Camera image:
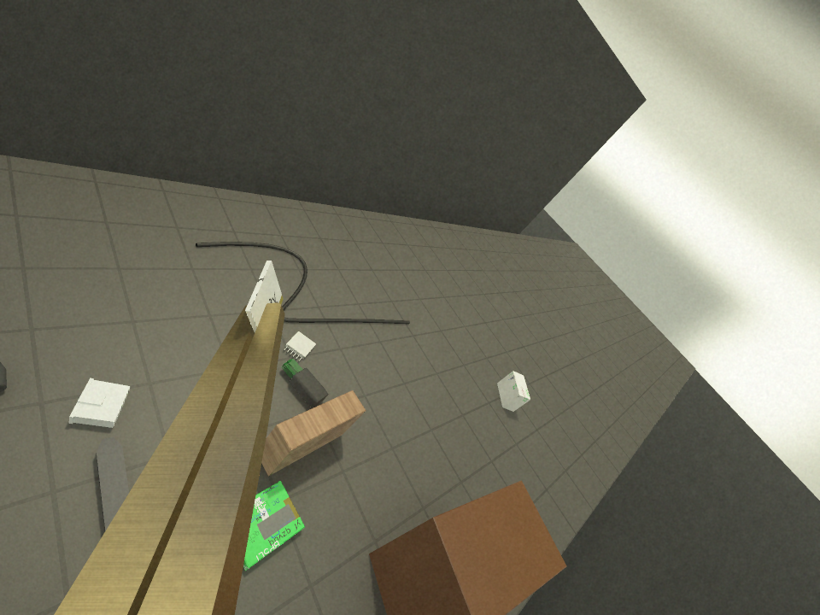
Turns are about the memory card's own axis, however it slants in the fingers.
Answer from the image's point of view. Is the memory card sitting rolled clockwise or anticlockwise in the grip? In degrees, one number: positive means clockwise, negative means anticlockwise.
3
